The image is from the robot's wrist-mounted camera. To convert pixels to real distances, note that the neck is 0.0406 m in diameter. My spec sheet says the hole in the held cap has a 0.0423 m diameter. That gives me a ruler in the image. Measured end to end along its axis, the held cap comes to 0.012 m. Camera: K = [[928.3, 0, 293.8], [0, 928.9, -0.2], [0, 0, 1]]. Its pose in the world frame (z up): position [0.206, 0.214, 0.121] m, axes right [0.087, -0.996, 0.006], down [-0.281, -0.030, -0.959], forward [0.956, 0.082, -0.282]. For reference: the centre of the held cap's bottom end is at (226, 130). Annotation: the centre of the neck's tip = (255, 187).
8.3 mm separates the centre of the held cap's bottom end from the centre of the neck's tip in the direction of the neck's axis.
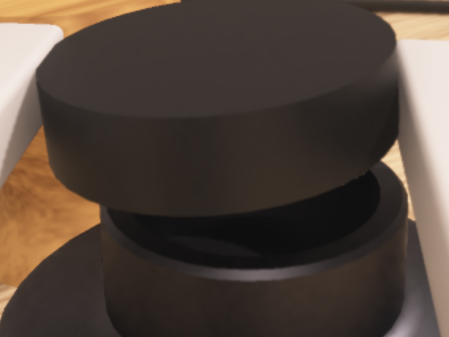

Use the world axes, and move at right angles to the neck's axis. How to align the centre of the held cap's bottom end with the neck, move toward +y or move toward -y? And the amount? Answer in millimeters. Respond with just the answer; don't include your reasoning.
-y, 3.7 mm
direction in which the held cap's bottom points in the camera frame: [0.07, 0.96, 0.28]
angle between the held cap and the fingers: 90°

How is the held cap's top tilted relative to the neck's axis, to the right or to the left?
left

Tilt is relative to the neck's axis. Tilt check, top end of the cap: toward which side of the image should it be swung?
Right

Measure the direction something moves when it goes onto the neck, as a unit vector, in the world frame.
[0.00, 0.00, -1.00]

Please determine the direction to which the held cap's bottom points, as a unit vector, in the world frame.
[0.01, -0.07, -1.00]
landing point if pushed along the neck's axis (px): (227, 187)

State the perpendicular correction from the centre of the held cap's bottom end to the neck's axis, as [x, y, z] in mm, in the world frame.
[0.4, -3.7, 0.0]
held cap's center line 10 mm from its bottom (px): (219, 58)
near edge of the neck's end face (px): (258, 270)
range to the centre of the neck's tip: 12.6 cm
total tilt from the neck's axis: 4°
